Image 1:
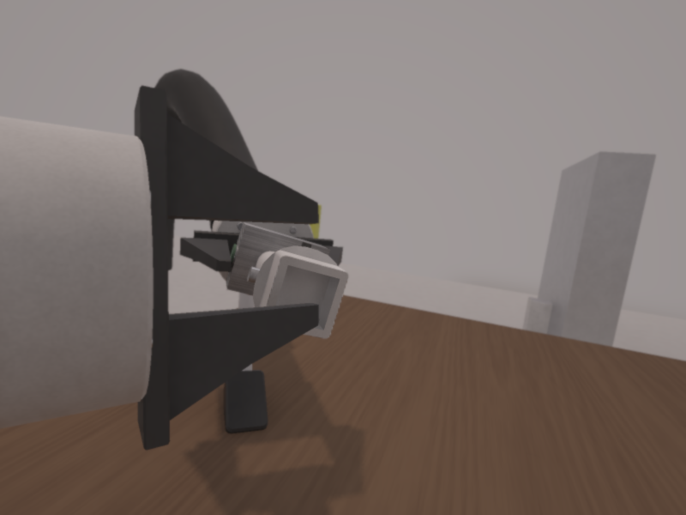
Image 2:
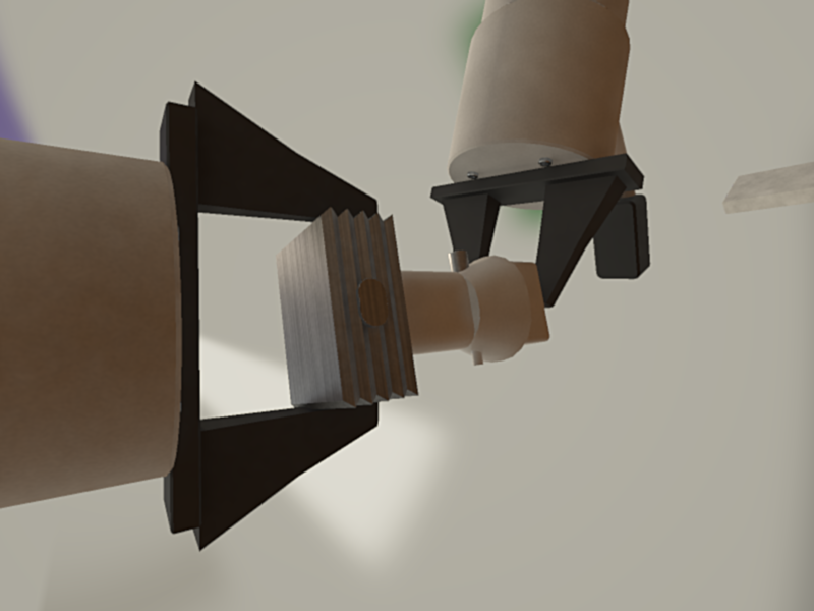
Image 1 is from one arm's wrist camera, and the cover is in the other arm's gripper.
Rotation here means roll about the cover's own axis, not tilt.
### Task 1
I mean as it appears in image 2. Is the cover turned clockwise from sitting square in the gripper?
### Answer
No

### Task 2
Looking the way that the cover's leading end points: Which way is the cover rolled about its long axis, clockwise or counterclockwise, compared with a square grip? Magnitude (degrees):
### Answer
12 deg counterclockwise
